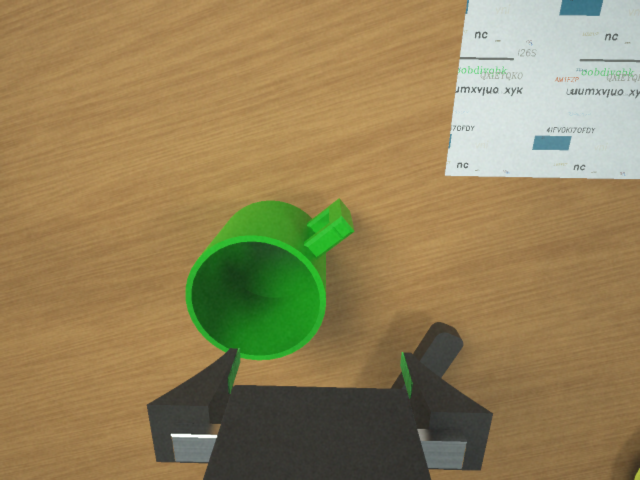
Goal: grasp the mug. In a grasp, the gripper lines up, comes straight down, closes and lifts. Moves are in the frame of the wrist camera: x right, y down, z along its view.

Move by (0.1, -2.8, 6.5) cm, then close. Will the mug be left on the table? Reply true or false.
false

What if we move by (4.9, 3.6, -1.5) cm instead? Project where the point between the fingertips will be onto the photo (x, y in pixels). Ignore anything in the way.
(430, 449)

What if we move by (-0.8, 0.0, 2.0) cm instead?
(305, 344)
